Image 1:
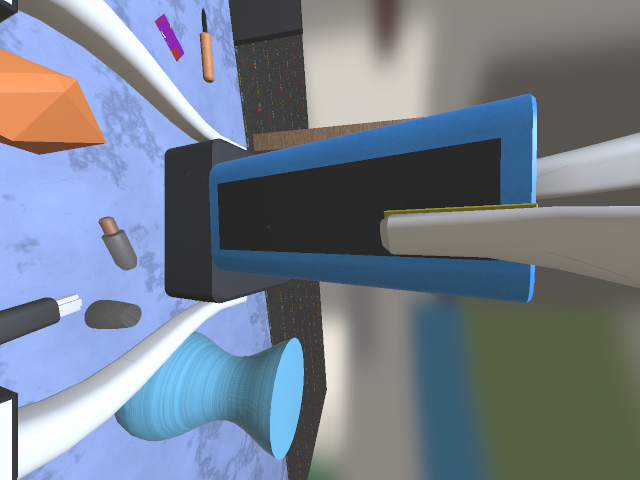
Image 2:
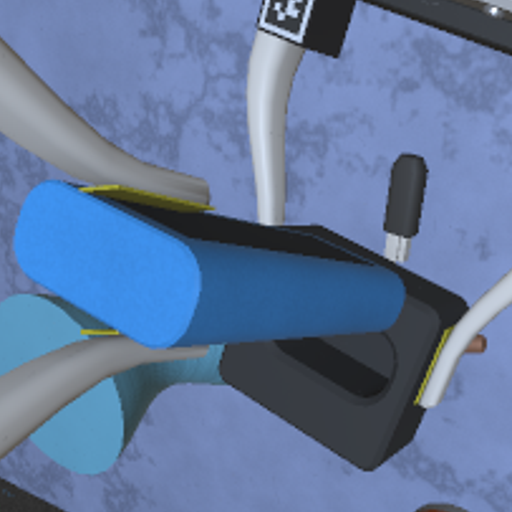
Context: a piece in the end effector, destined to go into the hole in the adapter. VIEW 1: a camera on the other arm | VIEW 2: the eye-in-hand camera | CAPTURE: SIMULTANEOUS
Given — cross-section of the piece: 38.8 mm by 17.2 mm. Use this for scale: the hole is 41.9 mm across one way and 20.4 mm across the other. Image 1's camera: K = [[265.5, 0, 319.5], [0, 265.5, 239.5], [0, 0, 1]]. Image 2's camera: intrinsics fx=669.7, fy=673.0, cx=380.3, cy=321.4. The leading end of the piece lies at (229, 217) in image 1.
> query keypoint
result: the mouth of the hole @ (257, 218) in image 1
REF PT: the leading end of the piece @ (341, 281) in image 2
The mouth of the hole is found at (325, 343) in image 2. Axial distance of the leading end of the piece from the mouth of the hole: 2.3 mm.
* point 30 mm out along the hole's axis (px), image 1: (320, 216)
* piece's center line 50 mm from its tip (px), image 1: (355, 211)
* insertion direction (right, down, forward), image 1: [-0.91, 0.00, 0.41]
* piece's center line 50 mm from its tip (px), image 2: (235, 272)
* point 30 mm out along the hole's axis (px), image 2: (264, 364)
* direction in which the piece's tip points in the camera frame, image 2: [0.38, -0.02, 0.92]
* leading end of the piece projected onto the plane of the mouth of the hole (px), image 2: (345, 281)
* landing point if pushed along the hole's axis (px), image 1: (225, 218)

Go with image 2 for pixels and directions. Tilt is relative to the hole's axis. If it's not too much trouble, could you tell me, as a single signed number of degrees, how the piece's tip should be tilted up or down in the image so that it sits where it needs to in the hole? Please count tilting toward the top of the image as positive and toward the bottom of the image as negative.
+6°

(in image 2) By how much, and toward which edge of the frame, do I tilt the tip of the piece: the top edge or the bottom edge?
6° toward the top edge

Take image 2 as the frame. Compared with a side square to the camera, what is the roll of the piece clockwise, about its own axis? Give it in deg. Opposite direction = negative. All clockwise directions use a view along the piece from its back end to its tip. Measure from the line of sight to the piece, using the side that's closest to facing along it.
19

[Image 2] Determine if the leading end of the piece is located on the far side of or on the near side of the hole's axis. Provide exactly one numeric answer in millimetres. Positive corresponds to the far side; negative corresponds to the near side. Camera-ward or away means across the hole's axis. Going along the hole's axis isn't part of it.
-11

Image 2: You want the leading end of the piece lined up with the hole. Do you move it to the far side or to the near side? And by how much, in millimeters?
far side, 11 mm

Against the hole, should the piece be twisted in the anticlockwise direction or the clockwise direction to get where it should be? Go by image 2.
clockwise

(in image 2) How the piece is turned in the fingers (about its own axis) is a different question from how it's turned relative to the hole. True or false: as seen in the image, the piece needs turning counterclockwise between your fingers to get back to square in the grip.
True

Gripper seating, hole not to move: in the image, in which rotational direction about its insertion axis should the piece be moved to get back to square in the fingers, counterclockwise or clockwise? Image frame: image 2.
Counterclockwise

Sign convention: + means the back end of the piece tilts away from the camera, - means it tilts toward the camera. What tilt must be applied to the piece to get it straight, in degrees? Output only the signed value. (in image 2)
+5

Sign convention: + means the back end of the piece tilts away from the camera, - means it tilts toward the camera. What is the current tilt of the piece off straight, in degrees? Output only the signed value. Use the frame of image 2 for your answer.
-5
